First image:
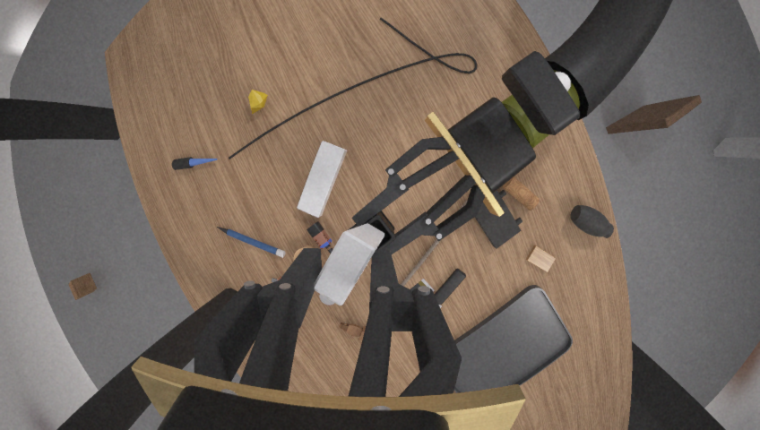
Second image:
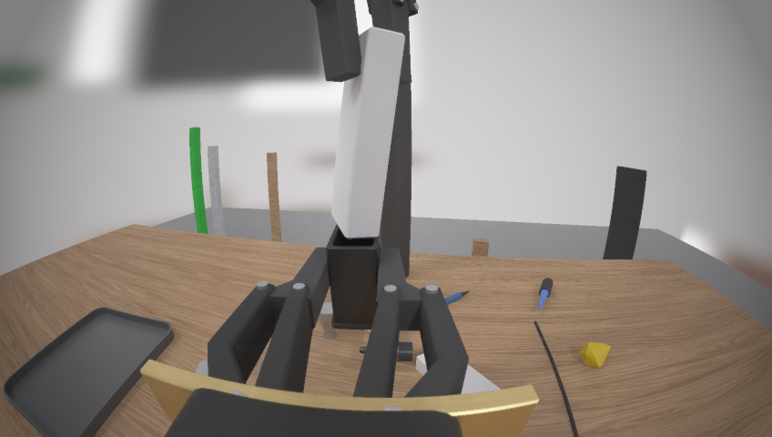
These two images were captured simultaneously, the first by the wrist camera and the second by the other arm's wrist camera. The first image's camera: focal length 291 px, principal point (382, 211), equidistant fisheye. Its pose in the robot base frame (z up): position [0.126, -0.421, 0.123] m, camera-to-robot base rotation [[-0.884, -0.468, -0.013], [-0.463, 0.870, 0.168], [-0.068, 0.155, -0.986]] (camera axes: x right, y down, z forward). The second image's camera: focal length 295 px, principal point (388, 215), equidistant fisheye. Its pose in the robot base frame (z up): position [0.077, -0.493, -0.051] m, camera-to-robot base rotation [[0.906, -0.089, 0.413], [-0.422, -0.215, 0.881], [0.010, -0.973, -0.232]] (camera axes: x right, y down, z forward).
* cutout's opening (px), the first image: (367, 241)
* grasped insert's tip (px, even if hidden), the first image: (365, 246)
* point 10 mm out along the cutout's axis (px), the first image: (366, 244)
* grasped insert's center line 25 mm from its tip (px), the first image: (361, 250)
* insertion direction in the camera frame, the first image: [-0.02, -0.11, 0.99]
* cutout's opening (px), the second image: (356, 231)
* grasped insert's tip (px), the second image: (353, 226)
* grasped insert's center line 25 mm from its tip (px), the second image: (357, 178)
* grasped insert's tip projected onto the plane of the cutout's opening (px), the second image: (353, 229)
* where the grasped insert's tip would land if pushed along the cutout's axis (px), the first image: (365, 245)

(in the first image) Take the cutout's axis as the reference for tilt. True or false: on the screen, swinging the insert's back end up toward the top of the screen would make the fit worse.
True

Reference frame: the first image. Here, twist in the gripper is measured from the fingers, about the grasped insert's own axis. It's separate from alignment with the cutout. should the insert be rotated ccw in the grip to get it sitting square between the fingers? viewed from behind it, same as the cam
yes

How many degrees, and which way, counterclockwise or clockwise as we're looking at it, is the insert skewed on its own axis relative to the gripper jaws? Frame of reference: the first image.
29.9 degrees clockwise

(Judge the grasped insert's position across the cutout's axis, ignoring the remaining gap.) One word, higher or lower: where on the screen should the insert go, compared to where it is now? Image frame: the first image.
higher

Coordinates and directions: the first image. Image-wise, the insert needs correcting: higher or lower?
Higher

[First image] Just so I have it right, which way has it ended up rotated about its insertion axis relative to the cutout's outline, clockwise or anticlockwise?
Anticlockwise

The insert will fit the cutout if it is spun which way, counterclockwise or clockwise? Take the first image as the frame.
clockwise
